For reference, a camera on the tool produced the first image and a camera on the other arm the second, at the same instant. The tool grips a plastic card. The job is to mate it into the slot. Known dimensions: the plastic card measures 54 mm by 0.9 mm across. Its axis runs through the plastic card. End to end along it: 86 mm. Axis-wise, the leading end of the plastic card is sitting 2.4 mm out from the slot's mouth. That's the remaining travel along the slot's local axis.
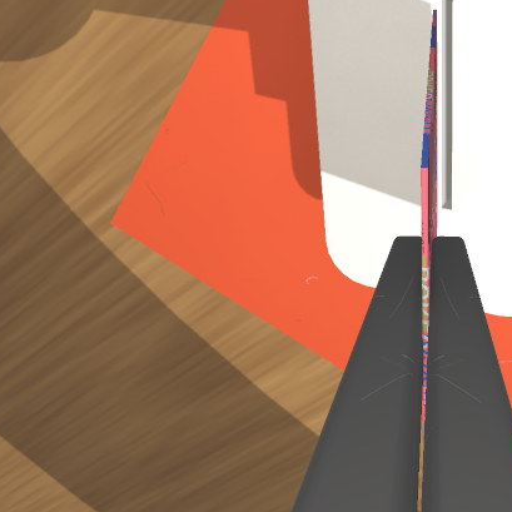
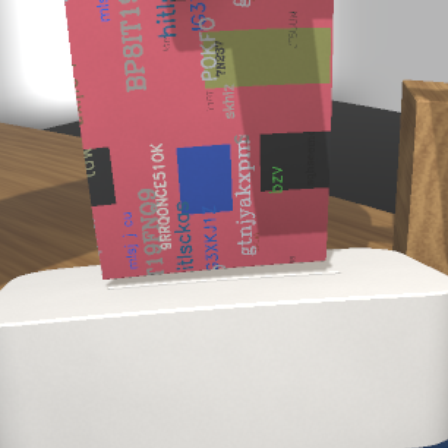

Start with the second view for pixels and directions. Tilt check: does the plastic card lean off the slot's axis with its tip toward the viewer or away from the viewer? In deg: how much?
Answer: Away, 21°
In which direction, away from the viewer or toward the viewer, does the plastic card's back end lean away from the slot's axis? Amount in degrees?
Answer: Toward, 21°
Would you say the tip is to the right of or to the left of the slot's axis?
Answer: Left
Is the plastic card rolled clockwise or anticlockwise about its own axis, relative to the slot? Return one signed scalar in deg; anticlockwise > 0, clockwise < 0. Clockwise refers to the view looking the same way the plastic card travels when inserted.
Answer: 0
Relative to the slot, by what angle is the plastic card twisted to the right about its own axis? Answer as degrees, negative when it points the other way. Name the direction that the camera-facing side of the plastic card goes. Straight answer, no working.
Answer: 0
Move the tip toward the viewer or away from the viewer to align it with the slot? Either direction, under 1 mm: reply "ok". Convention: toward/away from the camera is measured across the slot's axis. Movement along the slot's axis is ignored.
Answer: Toward
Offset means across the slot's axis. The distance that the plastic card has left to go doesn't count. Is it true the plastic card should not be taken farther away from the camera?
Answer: Yes
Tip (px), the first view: (435, 118)
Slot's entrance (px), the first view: (446, 107)
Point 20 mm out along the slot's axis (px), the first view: (414, 135)
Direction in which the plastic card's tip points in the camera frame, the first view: [0.05, -0.42, 0.91]
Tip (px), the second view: (215, 268)
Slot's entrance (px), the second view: (225, 279)
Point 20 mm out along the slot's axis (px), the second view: (220, 196)
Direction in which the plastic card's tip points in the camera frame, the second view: [0.03, 0.76, 0.65]
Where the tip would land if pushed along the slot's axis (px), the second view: (215, 278)
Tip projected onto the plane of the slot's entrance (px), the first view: (439, 115)
